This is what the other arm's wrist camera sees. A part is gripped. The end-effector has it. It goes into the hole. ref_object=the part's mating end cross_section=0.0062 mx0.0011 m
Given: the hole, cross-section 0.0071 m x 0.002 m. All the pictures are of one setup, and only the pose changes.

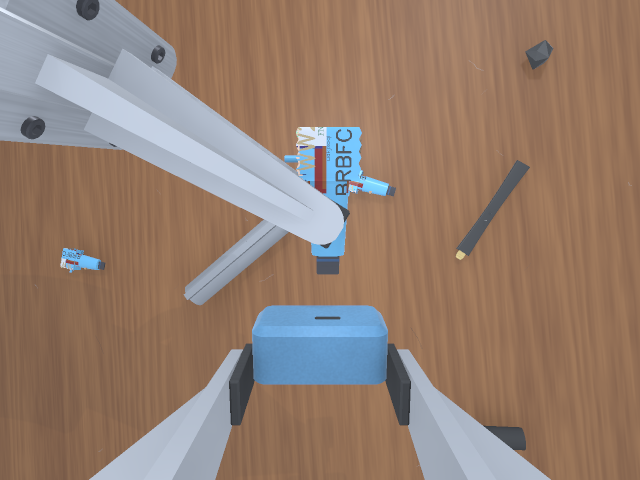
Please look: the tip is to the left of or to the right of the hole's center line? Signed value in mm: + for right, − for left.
0
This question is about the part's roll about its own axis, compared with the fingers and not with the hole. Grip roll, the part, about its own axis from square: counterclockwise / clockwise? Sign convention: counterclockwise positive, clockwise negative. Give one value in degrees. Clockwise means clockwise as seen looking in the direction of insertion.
0
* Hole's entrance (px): (327, 317)

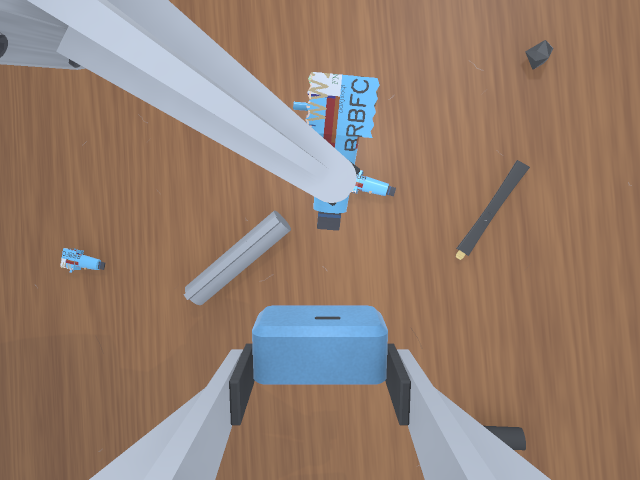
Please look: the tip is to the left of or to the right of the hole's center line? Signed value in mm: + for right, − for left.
0
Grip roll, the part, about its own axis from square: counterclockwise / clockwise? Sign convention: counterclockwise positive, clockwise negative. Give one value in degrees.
-9
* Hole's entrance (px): (327, 317)

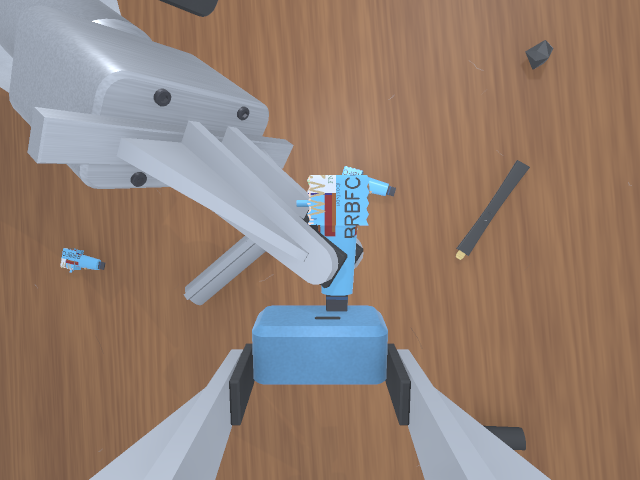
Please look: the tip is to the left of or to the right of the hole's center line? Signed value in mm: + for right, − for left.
3
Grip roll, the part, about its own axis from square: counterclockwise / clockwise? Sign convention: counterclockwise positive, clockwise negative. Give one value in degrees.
30
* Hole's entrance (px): (327, 317)

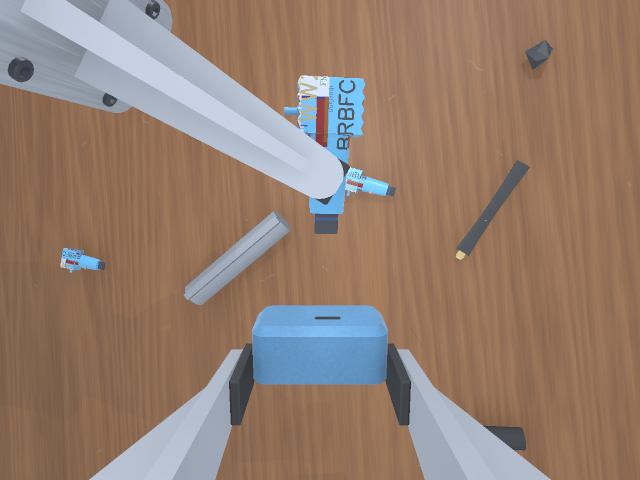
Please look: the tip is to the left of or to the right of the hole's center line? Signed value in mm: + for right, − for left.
-1
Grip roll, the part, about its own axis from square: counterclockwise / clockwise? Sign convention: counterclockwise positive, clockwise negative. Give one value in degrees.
5
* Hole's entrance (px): (327, 317)

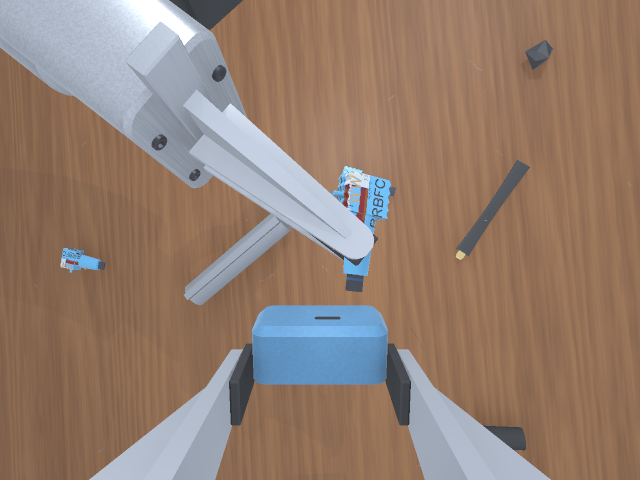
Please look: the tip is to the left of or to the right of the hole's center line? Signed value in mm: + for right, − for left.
8
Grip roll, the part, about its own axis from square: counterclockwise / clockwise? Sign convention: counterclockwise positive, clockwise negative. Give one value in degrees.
26
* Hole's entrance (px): (327, 317)

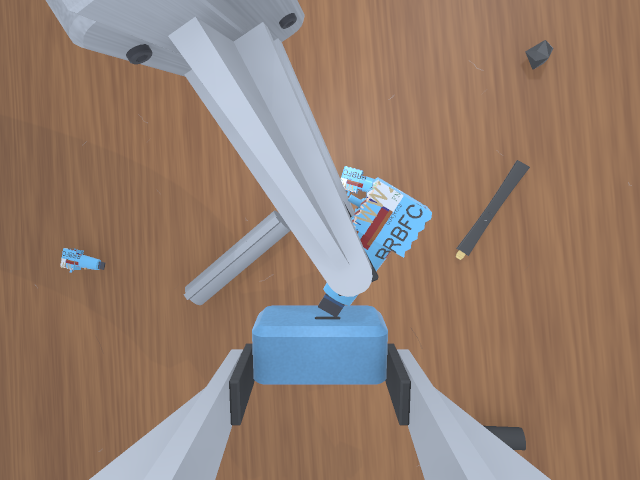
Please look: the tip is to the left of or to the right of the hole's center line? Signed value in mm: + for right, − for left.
0
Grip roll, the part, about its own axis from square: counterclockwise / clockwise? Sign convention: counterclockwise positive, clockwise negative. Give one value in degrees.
0
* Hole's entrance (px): (327, 317)

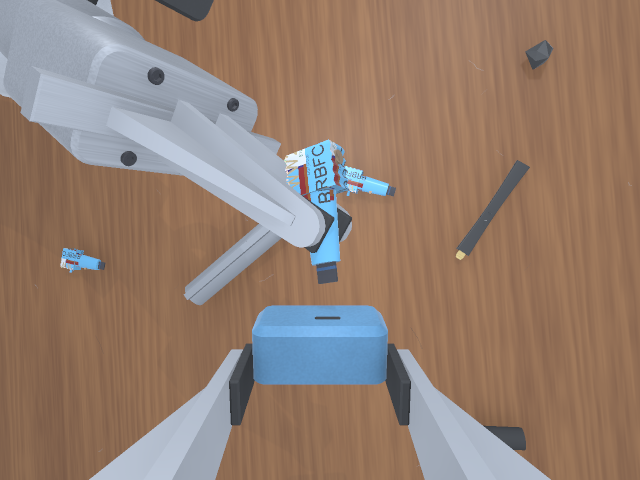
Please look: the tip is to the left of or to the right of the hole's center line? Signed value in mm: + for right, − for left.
0
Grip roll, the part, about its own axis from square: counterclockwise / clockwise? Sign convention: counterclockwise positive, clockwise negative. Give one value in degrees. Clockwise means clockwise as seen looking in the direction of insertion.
-3
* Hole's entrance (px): (327, 317)

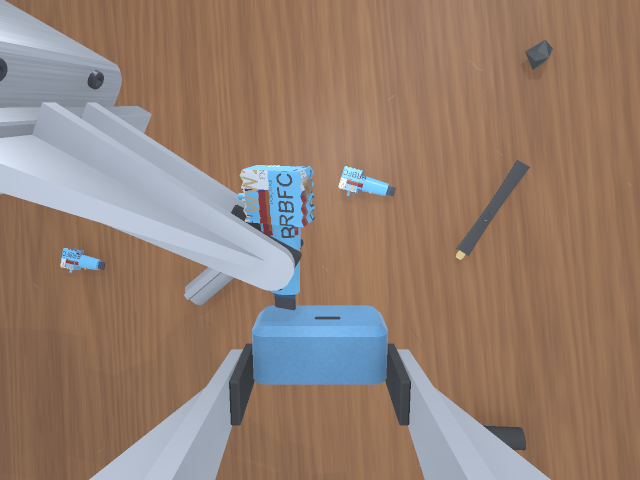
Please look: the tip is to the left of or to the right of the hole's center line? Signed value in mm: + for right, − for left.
-12
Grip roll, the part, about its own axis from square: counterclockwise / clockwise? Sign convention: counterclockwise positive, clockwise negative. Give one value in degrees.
-21
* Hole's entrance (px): (327, 317)
